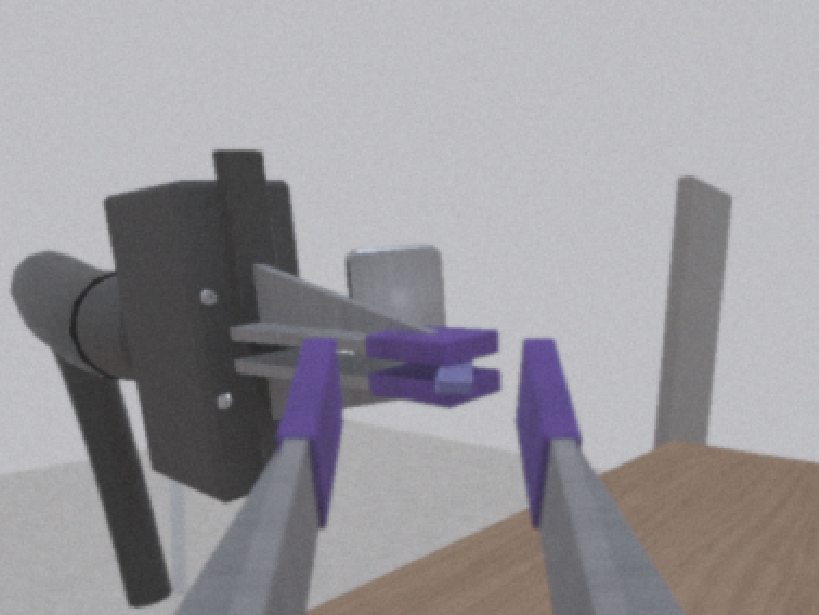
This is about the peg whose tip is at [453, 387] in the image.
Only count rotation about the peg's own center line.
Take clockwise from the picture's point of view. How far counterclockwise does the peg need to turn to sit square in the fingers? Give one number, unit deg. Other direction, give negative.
6

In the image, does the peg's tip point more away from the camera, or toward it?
Toward
